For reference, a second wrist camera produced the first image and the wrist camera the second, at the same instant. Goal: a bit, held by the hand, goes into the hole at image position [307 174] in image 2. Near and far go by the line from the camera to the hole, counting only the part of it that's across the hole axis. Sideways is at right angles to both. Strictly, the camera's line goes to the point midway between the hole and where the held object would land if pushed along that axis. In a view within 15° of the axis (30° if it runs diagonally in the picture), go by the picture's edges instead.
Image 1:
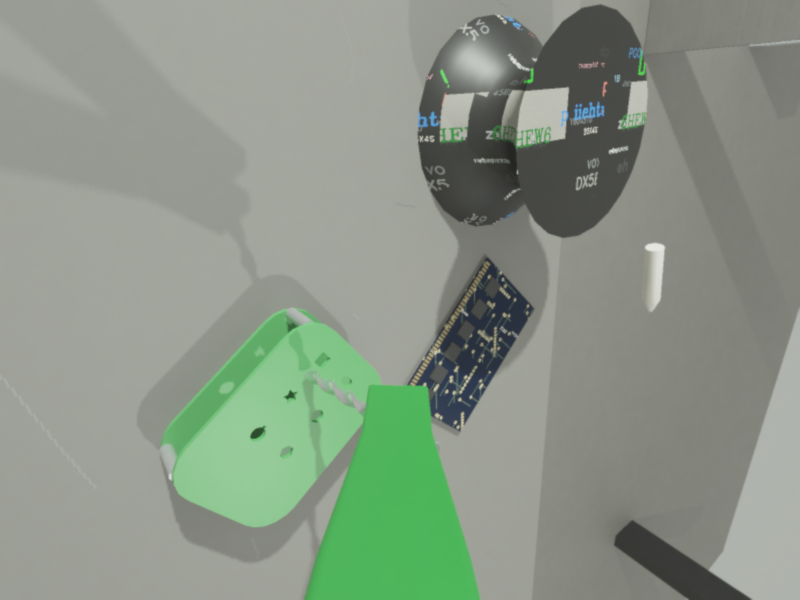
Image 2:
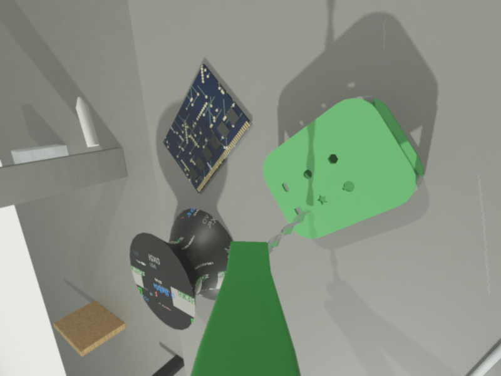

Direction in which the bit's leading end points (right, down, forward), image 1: [-0.60, -0.15, 0.78]

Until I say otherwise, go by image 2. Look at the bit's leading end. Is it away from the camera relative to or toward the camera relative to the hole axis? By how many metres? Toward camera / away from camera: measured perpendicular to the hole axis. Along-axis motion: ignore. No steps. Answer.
Away, 0.012 m

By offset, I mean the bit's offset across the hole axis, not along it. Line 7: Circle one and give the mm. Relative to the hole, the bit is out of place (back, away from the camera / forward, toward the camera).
Back, away from the camera, 12 mm
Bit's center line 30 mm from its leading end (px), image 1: (349, 398)
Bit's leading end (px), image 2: (307, 211)

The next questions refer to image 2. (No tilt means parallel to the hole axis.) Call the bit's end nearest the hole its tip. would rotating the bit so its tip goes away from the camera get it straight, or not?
yes

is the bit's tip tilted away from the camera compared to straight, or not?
no
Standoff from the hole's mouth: 0.002 m
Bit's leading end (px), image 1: (309, 373)
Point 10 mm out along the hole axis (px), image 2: (299, 178)
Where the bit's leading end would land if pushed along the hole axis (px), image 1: (306, 371)
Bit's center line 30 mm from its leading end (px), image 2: (280, 237)
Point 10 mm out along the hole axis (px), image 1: (329, 428)
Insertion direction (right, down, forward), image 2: [0.61, -0.26, 0.75]
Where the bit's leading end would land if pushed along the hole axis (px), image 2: (309, 210)
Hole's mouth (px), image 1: (317, 416)
